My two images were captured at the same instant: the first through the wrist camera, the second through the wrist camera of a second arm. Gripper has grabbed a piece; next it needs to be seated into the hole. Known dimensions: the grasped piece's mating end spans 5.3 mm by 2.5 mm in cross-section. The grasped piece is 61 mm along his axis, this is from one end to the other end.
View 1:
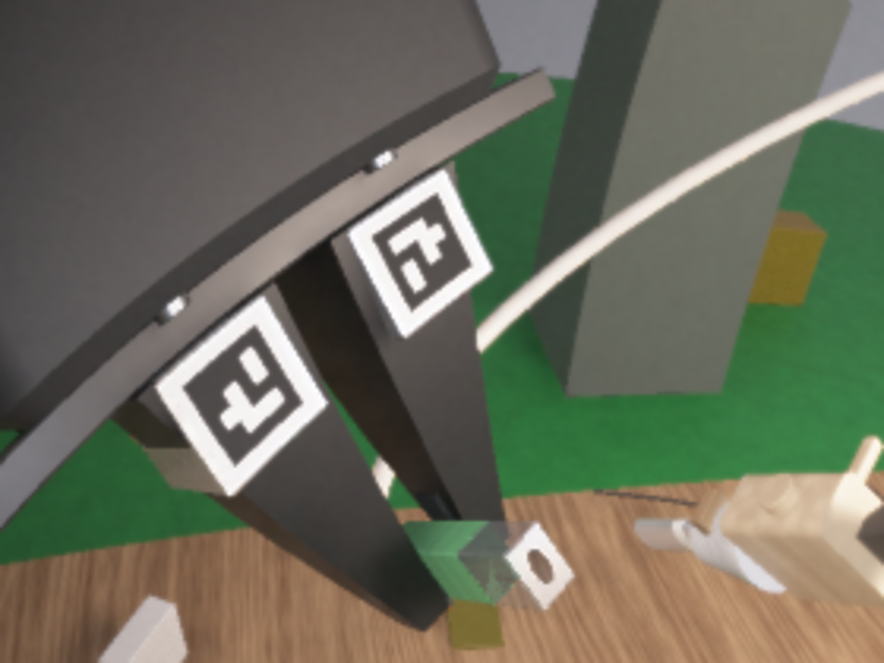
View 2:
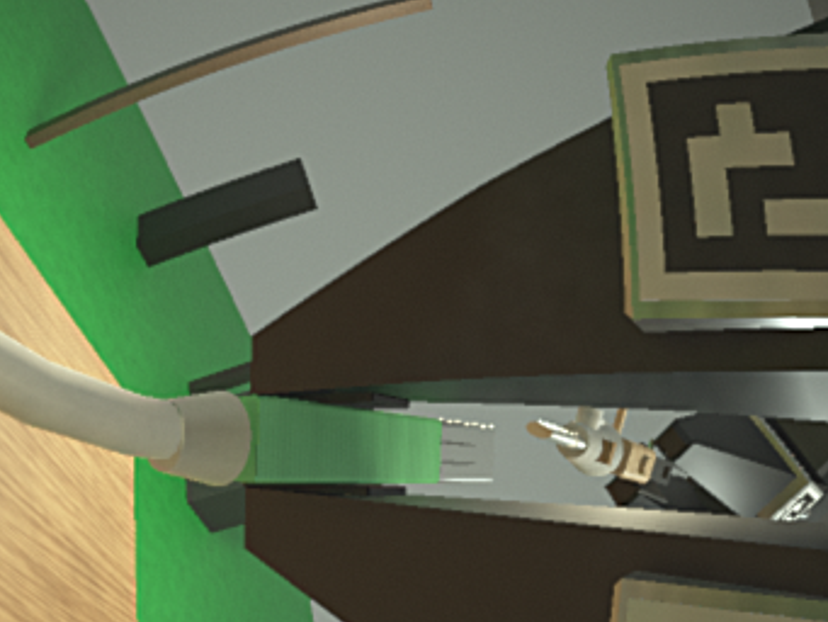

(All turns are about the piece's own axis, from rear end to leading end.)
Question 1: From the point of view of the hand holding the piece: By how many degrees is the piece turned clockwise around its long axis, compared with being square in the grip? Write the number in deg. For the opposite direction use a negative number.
31
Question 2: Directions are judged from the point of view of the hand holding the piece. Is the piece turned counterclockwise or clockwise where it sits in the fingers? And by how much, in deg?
31° clockwise
